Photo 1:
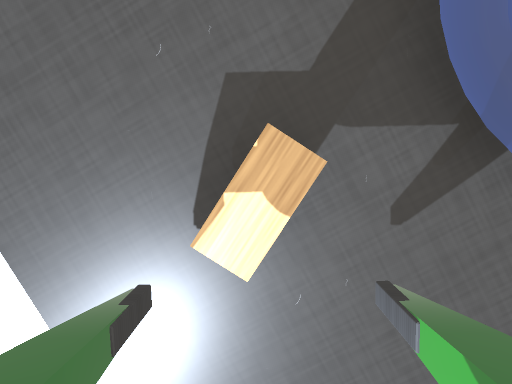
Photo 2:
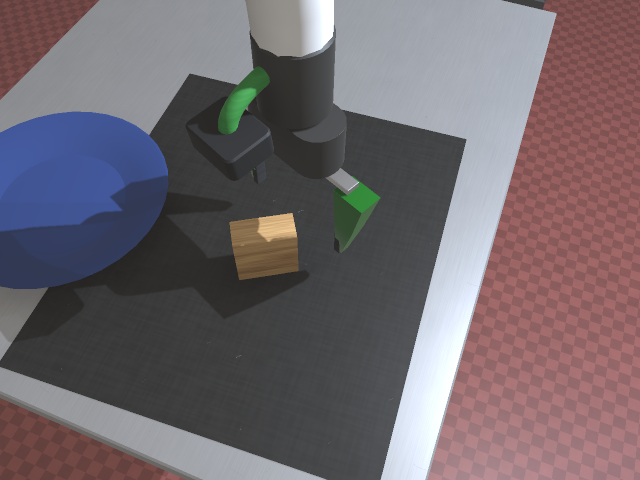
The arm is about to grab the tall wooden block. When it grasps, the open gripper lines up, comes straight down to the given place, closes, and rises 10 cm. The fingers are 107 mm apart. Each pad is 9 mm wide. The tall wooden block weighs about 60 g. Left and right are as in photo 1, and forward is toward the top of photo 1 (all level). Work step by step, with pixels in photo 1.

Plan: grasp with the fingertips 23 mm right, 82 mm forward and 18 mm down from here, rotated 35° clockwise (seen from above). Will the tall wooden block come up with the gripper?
Open fingertips: (220, 66) and (393, 182)
Their height above the table: 24 mm
Way in: clear.
Between the pads: nothing. They close 11 mm to the side of it.
Answer: No
